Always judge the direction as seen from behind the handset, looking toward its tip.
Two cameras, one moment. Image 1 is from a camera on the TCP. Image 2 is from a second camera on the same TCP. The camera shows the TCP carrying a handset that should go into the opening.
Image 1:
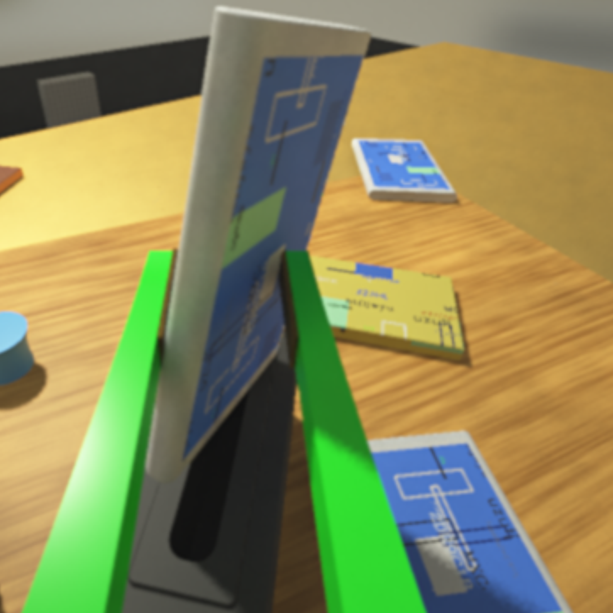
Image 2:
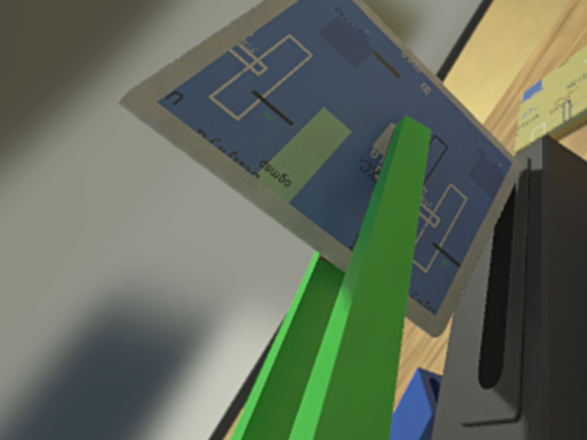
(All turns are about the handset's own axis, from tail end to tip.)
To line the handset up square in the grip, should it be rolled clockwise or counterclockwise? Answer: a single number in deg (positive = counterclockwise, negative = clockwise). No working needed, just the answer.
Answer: 30
